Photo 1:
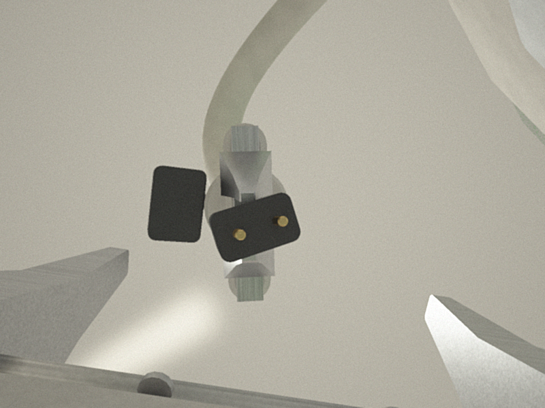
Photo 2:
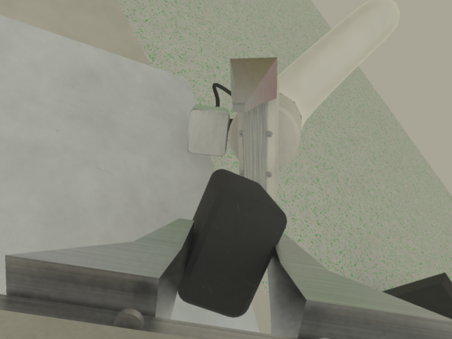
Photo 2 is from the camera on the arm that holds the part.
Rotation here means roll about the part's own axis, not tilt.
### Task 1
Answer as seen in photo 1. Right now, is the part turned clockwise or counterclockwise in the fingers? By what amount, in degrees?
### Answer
Counterclockwise, 14.6°
